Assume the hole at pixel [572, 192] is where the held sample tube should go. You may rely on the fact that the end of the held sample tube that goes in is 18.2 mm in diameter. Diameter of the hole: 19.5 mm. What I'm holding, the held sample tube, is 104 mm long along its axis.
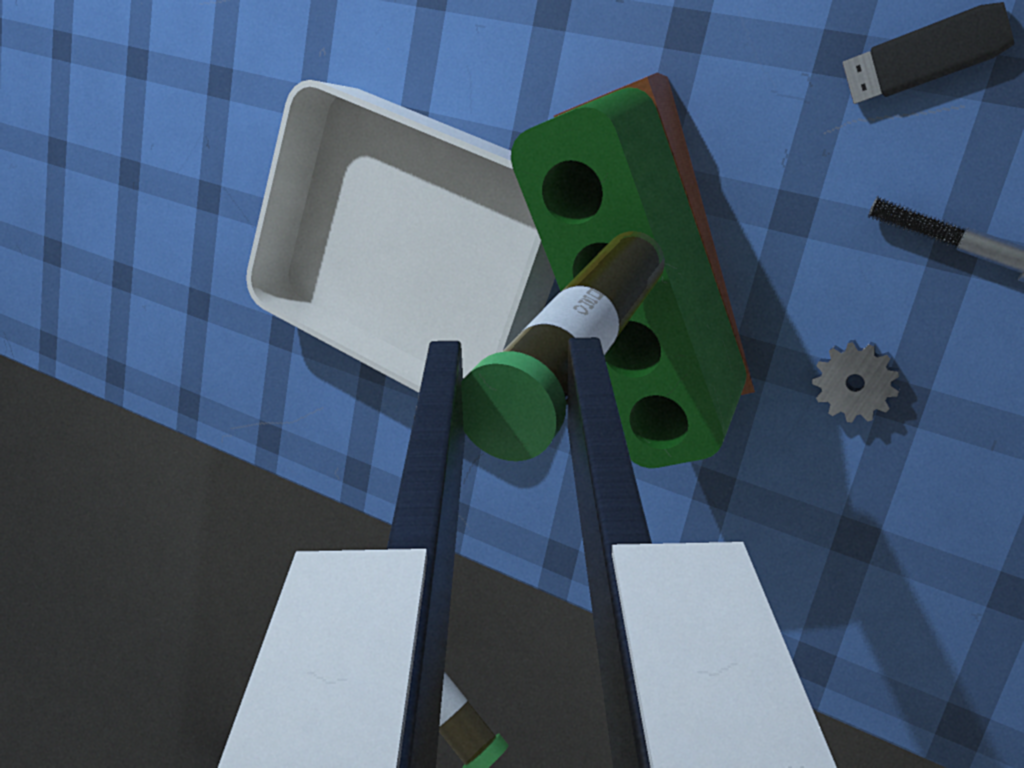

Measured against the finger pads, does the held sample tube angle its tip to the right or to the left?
Right
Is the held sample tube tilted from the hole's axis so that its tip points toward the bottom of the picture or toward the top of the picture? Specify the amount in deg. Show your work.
Tip at (635, 260)
50 mm back along its center line: (585, 319)
If it were straight, that would be at (585, 315)
The difference has a component of 3.6 px toward the bottom of the picture
At about 3.74 px/mm, that's 3.6 / 3.74 = 1.0 mm
Its back end leans asin(1.0 / 50) = 1° that way, so its tip points toward the top of the picture
So: 1° up
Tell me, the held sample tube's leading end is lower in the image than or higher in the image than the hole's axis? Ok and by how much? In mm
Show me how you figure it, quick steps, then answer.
Tip at (635, 260), hole at (572, 192)
Gap along the axis ≈ 6.2 mm
Pushed straight in, it lands at (640, 254)
Its miss has a component of 55.0 px toward the bottom of the picture
Scale that way ≈ 3.24 px/mm
Offset = 55.0 / 3.24 = 17.0 mm
So: 17.0 mm lower
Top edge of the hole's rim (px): (572, 160)
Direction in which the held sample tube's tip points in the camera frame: [0.37, -0.41, 0.83]
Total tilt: 1°
